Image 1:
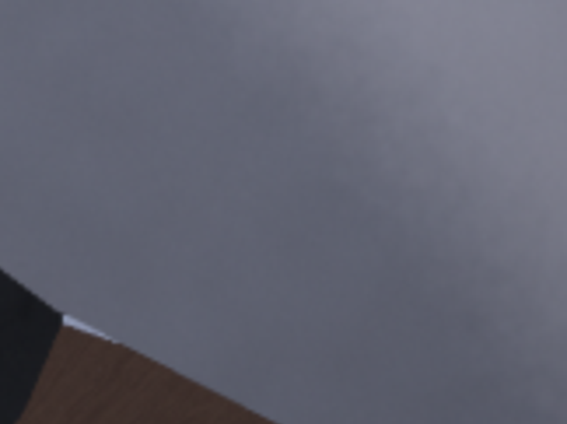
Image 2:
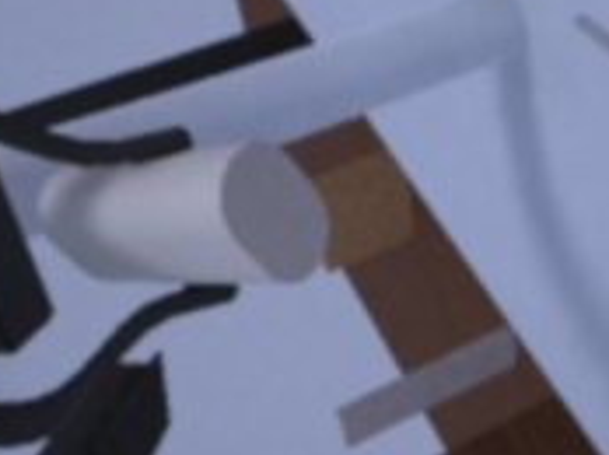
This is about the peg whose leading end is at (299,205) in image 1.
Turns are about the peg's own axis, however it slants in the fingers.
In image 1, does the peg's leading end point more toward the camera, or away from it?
away
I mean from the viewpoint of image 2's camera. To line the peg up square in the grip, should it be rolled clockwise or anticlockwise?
clockwise
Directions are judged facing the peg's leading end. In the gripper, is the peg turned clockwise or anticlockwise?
anticlockwise
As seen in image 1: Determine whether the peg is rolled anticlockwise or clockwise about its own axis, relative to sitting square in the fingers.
clockwise
